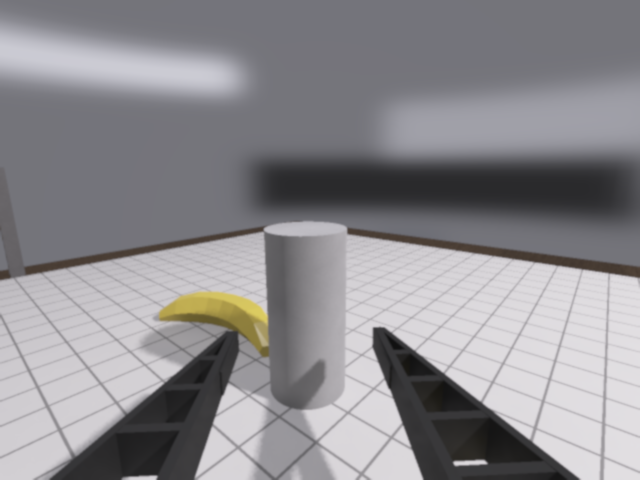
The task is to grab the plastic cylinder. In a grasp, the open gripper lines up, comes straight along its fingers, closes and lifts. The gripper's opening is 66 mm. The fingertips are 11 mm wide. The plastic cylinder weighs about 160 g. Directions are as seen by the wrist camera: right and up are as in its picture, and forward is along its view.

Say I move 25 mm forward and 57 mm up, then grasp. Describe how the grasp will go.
It's held firmly, and lifts cleanly.

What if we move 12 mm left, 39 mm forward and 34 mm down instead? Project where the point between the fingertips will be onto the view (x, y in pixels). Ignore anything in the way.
[289, 375]

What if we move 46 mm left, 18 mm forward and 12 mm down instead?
[224, 351]
